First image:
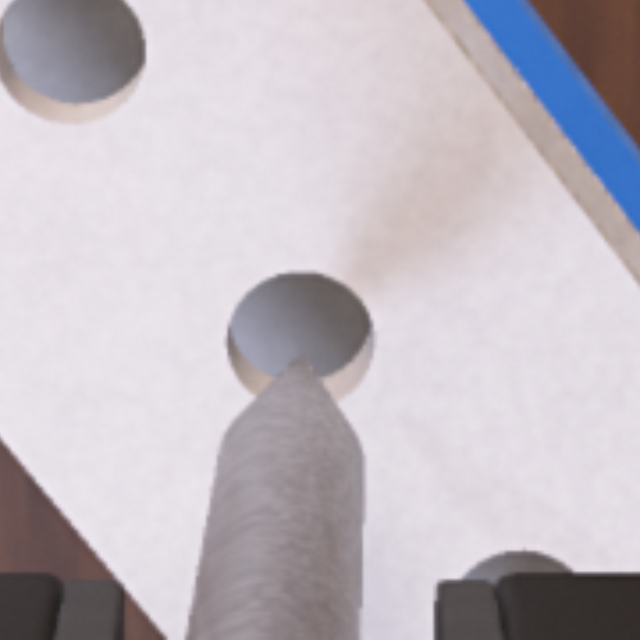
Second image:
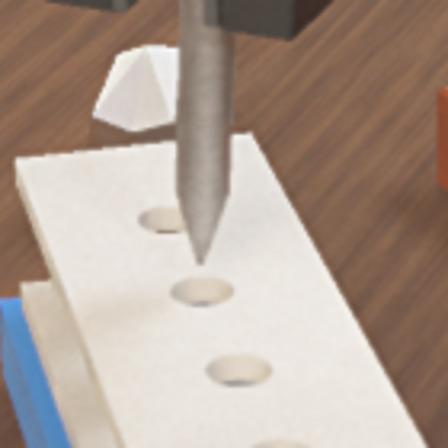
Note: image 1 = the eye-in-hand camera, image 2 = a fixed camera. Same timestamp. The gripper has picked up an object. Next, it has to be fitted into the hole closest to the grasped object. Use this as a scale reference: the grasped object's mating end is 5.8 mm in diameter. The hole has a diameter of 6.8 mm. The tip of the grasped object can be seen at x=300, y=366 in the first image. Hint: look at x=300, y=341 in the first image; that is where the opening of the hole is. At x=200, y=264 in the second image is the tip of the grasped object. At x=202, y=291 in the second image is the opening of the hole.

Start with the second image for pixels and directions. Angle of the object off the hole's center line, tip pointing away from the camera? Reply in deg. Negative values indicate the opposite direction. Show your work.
If it were straight, the object would be seen about 62° from end-on
It's seen about 61° from end-on
Its rear end leans 62 - 61 = 1° closer to the camera, so its tip points farther from the camera
=> 1
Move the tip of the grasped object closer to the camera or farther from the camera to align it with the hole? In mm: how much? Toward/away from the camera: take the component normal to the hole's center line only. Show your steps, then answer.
The second image: tip at x=200, y=264, hole at x=202, y=291
The first image: tip at x=300, y=366, hole at x=300, y=341
Let g be the gap along the axis, d the offset away from the second image's camera, and s the offset to the right in the second image
s ≈ -0.1 mm
In the second image it looks 2.8 mm out along the axis: 0.88 g + 0.47 d = 2.8
In the first image it looks 1.1 mm out along the axis: 0.41 g + 0.83 d + 0.37 s = 1.1
Solving: g = 3.3 mm, d = -0.3 mm
=> farther, 0.3 mm
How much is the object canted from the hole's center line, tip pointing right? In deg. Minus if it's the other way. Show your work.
Tip at x=200, y=264
20 mm back along its center line: x=205, y=91
If it were straight, that would be at x=195, y=89
The difference has a component of 9.5 px right
At about 9.86 px/mm, that's 9.5 / 9.86 = 1.0 mm
Its rear end leans asin(1.0 / 20) = 3° that way, so its tip points left
=> -3
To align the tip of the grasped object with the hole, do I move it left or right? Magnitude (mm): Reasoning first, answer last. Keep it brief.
Tip at x=200, y=264, hole at x=202, y=291
Gap along the axis ≈ 3.4 mm
Pushed straight in, it lands at x=200, y=293
Its miss has a component of 1.3 px left
Scale that way ≈ 9.59 px/mm
Offset = 1.3 / 9.59 = 0.1 mm
=> right, 0.1 mm
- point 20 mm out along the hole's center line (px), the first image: x=305, y=584
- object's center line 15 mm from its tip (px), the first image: x=282, y=550
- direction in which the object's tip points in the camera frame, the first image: [0.05, -0.17, 0.98]
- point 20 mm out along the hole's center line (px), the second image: x=197, y=118
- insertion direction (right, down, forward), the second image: [0.05, 0.92, 0.38]
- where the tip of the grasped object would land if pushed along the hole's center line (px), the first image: x=300, y=333
